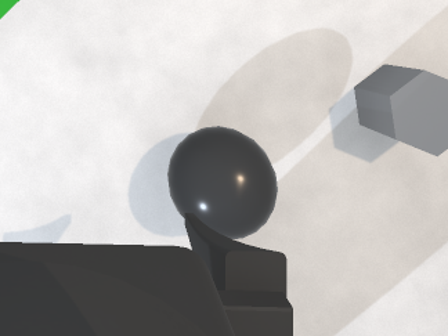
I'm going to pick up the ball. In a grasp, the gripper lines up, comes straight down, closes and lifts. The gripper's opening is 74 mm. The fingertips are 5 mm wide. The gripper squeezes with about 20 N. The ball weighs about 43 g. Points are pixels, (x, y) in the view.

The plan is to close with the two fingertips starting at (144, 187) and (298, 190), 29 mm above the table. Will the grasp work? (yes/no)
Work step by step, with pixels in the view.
Way in: clear.
The fingers overlap it by 22 mm from their tips.
Width at the pads: 50 mm
Once gripped, the pads press on it about 15° from head-on.
Weight: about 43 g
Center of mass: (220, 180), 3 mm horizontally from the middle of where it's gripped
The pads can hold that.
Answer: yes
